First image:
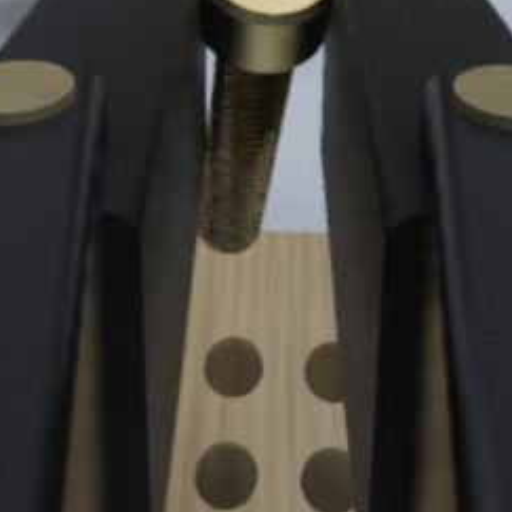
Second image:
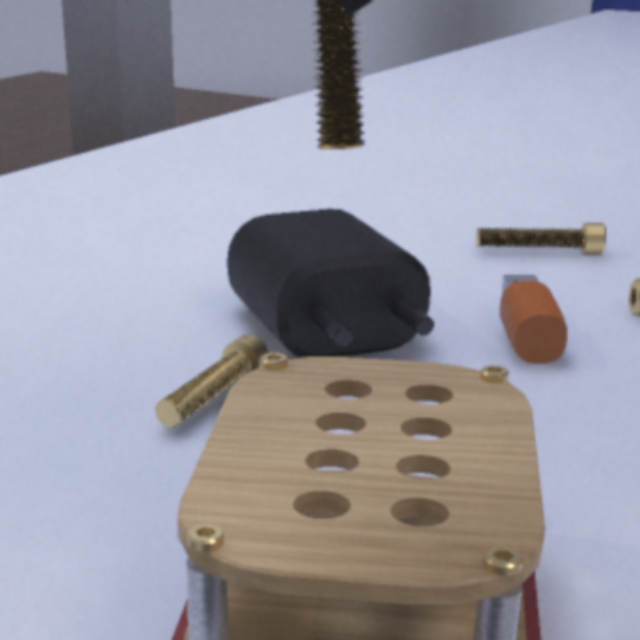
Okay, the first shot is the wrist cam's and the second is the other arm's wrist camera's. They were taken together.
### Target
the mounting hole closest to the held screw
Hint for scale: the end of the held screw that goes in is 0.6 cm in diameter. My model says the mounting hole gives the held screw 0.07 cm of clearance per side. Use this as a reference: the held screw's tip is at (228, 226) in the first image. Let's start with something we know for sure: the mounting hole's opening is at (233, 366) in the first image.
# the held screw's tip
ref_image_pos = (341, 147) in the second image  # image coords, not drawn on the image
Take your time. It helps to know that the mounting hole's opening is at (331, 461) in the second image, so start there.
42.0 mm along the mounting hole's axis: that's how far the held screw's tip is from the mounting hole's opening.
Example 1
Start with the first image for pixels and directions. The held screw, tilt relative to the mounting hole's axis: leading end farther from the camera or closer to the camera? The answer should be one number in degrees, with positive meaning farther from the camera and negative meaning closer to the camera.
-3.9
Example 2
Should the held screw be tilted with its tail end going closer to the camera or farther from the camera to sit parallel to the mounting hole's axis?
closer
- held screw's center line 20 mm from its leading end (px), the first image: (248, 101)
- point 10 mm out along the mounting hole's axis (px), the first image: (232, 340)
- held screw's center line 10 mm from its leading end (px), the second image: (337, 58)
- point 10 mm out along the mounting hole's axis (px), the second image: (333, 393)
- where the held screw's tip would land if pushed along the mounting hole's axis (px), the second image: (332, 460)
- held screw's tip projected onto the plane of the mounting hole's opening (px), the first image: (236, 366)
